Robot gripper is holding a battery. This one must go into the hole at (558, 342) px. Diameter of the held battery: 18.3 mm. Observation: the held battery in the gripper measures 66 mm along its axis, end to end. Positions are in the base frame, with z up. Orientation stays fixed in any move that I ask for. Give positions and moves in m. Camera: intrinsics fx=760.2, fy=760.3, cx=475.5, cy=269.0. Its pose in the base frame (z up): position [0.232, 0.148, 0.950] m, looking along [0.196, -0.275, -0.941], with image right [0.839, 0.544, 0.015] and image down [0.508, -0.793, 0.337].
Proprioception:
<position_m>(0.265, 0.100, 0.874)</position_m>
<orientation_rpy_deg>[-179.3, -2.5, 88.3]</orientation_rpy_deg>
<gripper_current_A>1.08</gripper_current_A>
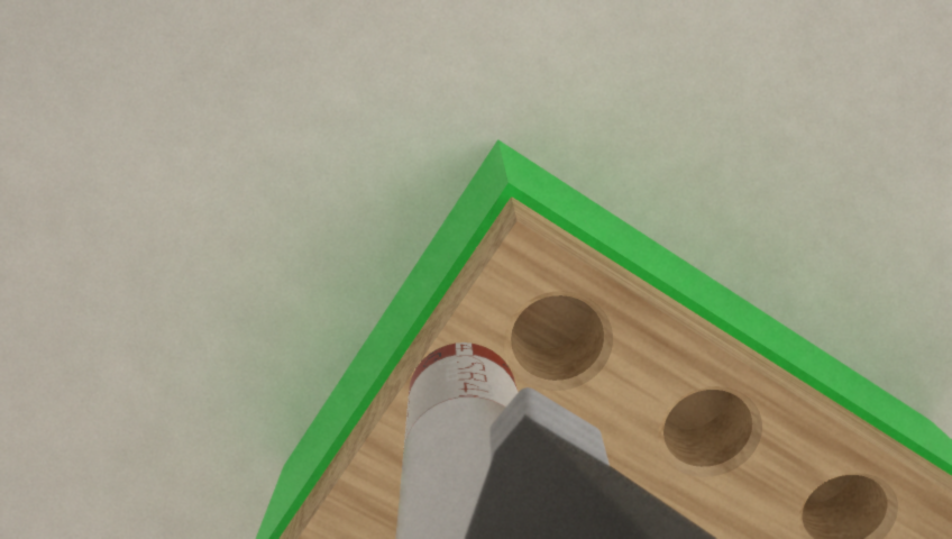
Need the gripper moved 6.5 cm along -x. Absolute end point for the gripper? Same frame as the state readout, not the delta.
(0.200, 0.100, 0.874)
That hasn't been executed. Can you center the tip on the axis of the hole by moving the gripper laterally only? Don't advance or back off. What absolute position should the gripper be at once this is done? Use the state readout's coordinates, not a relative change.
(0.283, 0.108, 0.874)
